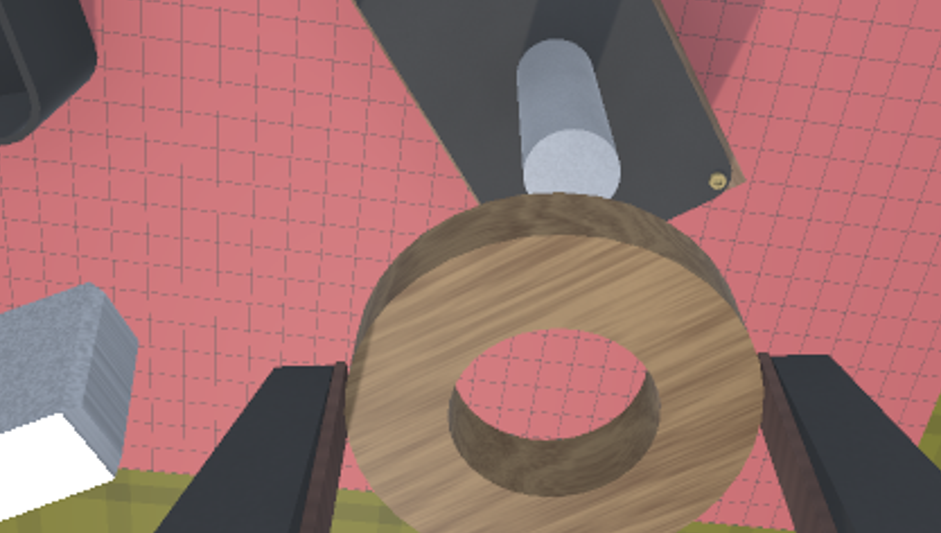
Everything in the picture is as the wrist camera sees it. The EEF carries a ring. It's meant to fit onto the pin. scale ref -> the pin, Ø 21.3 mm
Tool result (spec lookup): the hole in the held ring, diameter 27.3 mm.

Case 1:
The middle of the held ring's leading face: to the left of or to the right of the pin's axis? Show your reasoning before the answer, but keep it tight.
Leading end at (549, 363), pin at (571, 174)
Gap along the axis ≈ 80.1 mm
Pushed straight on, it lands at (529, 132)
Its miss has a component of 36.8 px to the left
Scale that way ≈ 4.62 px/mm
Offset = 36.8 / 4.62 = 8.0 mm
=> left

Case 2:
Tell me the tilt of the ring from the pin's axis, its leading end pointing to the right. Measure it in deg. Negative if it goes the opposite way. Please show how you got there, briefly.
Leading end at (549, 363)
10 mm back along its center line: (553, 411)
If it were straight, that would be at (554, 411)
The difference has a component of 0.0 px to the left
At about 7.75 px/mm, that's 0.0 / 7.75 = 0.0 mm
Its rear end leans asin(0.0 / 10) = 0° that way
=> 0

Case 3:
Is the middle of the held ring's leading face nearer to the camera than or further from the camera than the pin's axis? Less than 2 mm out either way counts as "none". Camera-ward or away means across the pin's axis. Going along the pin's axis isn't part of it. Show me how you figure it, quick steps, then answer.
Leading end at (549, 363), pin at (571, 174)
Gap along the axis ≈ 80.1 mm
Pushed straight on, it lands at (529, 132)
Its miss has a component of 47.0 px nearer to the camera
Scale that way ≈ 4.19 px/mm
Offset = 47.0 / 4.19 = 11.2 mm
=> nearer
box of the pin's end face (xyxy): [523, 129, 620, 216]
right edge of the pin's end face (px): (620, 167)
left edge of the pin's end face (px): (523, 180)
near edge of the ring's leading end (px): (524, 193)
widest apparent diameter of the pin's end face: 97 px
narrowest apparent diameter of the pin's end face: 87 px
